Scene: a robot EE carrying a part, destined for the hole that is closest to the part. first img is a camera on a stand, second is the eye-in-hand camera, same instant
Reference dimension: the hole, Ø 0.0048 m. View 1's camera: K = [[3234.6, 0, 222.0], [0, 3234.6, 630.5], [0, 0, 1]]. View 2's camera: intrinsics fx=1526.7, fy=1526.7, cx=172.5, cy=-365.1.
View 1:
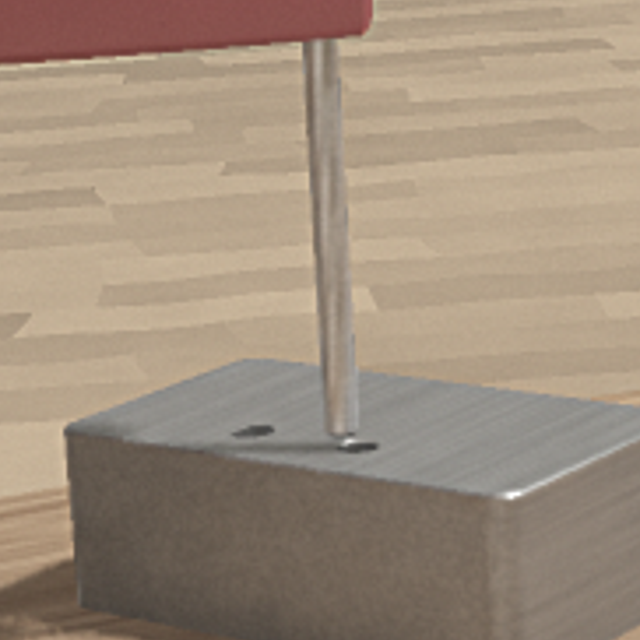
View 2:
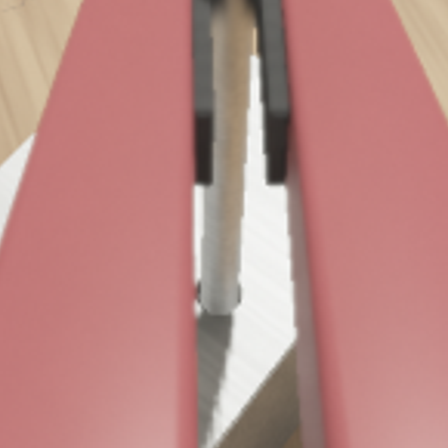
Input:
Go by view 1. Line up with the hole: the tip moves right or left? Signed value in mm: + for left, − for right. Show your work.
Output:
Tip at [342, 433], hole at [357, 446]
Gap along the axis ≈ 1.6 mm
Pushed straight in, it lands at [342, 447]
Its miss has a component of 14.9 px left
Scale that way ≈ 8.73 px/mm
Offset = 14.9 / 8.73 = 1.7 mm
Answer: -1.7
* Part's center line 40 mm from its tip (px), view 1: [322, 85]
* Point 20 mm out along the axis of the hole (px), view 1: [348, 276]
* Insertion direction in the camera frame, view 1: [0.07, 0.94, 0.32]
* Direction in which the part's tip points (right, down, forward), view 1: [0.07, 0.94, 0.33]
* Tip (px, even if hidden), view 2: [219, 299]
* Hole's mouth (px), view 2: [218, 292]
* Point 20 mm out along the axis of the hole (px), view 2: [222, 185]
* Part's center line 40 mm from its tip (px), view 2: [229, 62]
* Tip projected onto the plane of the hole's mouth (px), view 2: [218, 308]
